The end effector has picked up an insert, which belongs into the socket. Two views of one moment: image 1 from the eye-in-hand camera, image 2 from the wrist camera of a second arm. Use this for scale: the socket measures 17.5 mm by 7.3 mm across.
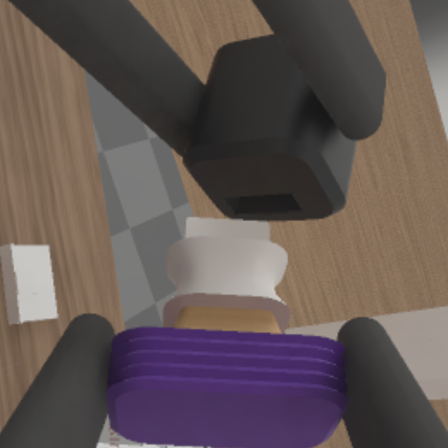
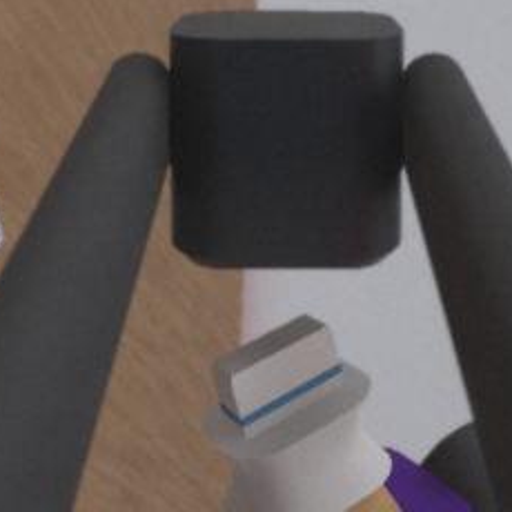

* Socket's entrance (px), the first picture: (262, 205)
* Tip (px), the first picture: (226, 228)
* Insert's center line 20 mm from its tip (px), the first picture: (225, 311)
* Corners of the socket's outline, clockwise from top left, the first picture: (222, 198), (291, 194), (302, 211), (235, 215)
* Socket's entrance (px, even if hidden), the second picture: (271, 223)
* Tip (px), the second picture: (270, 343)
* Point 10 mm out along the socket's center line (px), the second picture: (271, 283)
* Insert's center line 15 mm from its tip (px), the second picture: (294, 437)
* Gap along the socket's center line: 13.9 mm
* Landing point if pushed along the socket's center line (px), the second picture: (270, 252)
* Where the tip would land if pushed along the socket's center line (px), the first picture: (240, 175)

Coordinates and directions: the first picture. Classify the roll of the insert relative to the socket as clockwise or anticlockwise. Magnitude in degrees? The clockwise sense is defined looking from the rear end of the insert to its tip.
Clockwise, 30.5°

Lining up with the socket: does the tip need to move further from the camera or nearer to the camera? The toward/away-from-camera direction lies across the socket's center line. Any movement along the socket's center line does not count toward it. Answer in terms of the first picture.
Further

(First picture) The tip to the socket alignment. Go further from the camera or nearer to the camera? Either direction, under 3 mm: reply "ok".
Further

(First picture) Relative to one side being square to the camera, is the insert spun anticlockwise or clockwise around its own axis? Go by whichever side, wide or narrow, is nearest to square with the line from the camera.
Clockwise

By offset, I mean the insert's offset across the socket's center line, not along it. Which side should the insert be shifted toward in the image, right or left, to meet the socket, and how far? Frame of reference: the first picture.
Right, 6.4 mm

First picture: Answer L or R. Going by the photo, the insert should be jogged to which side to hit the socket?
R

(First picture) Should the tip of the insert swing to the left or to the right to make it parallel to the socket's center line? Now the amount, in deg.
Right, 11.9°

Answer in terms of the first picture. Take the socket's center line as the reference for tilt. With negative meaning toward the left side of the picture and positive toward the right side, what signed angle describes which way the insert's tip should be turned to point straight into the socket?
+11.9°

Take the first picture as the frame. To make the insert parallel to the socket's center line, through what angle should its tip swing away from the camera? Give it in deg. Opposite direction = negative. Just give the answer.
-7.8

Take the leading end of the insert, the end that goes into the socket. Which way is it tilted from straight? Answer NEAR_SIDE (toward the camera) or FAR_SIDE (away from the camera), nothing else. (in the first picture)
FAR_SIDE

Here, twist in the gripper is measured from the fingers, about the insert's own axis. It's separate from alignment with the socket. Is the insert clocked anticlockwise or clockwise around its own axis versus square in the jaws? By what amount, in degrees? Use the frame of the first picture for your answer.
Clockwise, 5.0°
